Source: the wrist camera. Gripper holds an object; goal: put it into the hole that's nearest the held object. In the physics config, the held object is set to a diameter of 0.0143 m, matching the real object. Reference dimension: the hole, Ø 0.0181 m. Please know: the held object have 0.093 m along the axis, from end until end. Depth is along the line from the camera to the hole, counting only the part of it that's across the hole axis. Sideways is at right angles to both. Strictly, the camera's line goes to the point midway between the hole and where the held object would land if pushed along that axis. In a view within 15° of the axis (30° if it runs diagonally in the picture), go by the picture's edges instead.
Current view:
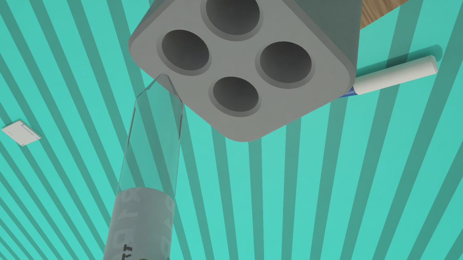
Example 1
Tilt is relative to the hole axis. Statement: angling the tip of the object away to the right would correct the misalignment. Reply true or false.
true
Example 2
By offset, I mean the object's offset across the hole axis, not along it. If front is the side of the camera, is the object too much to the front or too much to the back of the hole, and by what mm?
Too much to the front, 7.8 mm.
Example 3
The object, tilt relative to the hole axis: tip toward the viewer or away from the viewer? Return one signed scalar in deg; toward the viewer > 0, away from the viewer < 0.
-6
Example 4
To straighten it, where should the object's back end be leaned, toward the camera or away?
It should be leaned away from the camera.
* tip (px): (163, 77)
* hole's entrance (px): (183, 53)
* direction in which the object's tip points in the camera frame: [0.00, -0.74, 0.67]
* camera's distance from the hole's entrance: 16.3 cm
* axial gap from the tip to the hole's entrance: 23.1 mm
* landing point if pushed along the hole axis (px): (186, 35)
